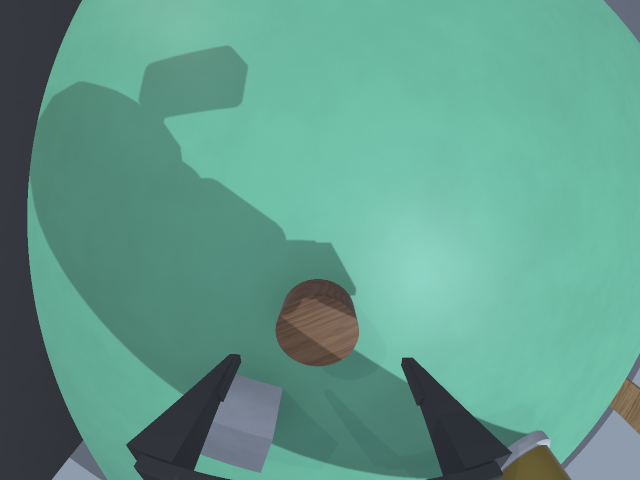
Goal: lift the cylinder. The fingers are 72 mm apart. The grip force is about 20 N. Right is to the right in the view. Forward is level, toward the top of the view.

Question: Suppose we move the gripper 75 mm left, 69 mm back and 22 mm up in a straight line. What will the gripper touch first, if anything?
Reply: Nothing
